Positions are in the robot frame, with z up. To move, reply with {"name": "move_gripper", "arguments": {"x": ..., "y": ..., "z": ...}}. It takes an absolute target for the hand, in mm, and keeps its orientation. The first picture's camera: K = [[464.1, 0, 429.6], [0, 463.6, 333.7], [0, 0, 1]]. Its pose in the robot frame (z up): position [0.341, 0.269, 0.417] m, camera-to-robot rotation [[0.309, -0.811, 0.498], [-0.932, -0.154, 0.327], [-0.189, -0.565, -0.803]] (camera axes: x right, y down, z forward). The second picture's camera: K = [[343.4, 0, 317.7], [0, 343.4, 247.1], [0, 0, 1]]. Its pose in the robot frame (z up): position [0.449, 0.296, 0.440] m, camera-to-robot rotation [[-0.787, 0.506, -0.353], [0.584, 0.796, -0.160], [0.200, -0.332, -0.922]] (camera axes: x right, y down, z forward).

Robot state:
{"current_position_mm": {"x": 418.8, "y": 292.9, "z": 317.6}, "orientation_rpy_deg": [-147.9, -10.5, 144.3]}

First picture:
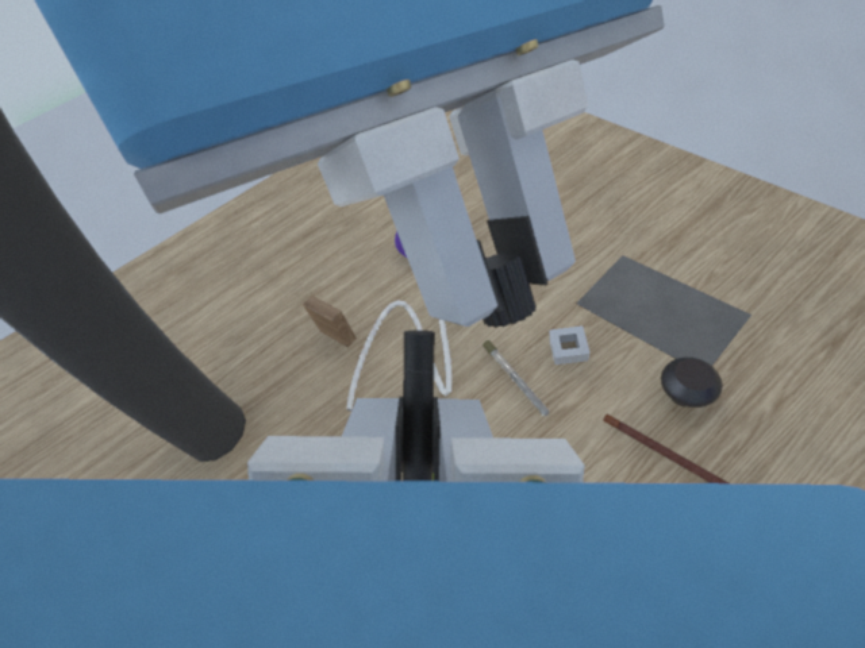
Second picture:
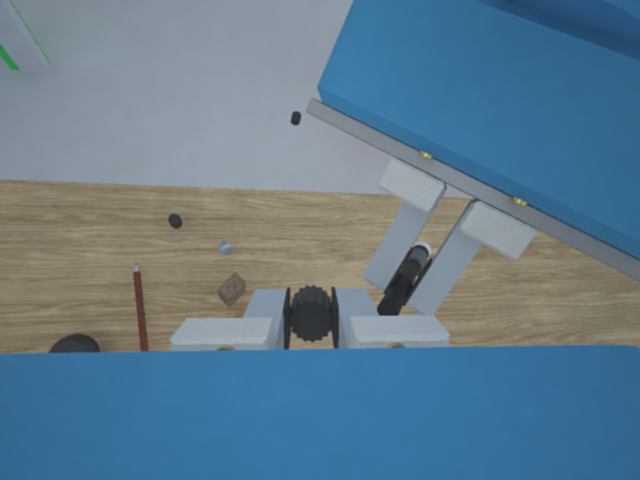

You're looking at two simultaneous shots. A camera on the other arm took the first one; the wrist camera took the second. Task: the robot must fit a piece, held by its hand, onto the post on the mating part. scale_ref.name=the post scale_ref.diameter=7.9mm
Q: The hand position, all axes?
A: {"x": 418.8, "y": 292.9, "z": 317.6}

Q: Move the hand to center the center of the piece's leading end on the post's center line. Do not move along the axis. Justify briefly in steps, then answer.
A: Now at {"x": 418.8, "y": 292.9, "z": 317.6}
Move by {"x": -15.6, "y": 18.5, "z": 14.5}
x: 418.8 - 15.6 = 403.2
y: 292.9 + 18.5 = 311.4
z: 317.6 + 14.5 = 332.1
Answer: {"name": "move_gripper", "arguments": {"x": 403.2, "y": 311.4, "z": 332.1}}

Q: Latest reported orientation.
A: [-147.9, -10.5, 144.3]
